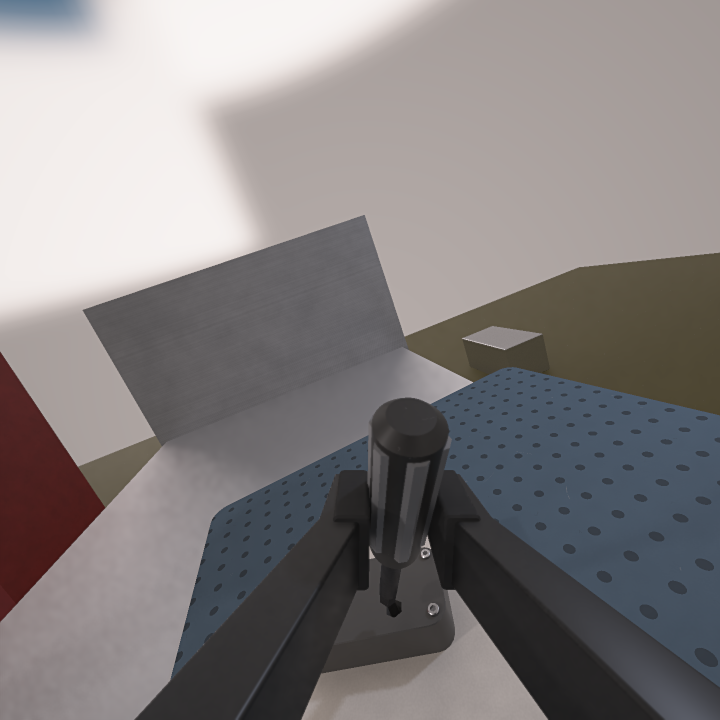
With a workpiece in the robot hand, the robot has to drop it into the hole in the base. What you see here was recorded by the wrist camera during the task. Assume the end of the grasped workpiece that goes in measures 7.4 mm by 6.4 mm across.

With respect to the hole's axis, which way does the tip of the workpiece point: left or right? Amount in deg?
10° left
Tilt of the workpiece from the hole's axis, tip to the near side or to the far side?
far side
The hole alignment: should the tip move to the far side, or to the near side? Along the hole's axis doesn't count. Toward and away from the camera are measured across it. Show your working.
Tip at (387, 597), hole at (394, 608)
Gap along the axis ≈ 10.7 mm
Pushed straight in, it lands at (394, 614)
Its miss has a component of 6.1 px to the near side
Scale that way ≈ 2.23 px/mm
Offset = 6.1 / 2.23 = 2.7 mm
Answer: far side
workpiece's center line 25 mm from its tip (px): (390, 574)
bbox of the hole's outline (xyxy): [386, 599, 401, 617]
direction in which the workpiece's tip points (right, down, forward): [-0.01, 0.81, 0.59]
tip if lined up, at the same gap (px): (386, 590)
